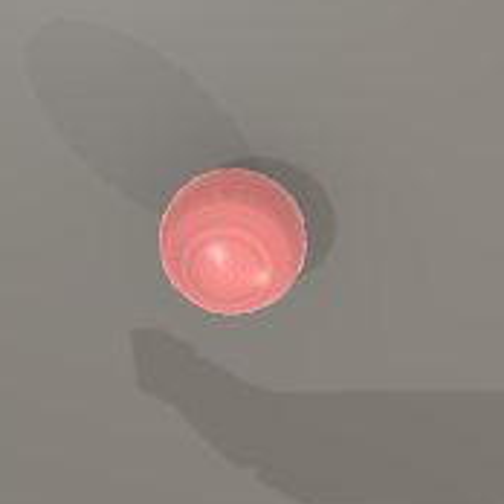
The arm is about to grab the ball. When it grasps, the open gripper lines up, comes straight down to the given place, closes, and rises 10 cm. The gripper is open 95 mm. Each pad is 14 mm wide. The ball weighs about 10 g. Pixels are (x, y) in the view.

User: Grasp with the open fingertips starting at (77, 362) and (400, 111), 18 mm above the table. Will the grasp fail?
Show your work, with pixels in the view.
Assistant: Way in: clear.
The fingers overlap it by 14 mm from their tips.
Width at the pads: 30 mm
Once gripped, the pads press on it about 10° from head-on.
Weight: about 10 g
Center of mass: (233, 241), 1 mm horizontally from the middle of where it's gripped
The pads can hold that.
Answer: No.
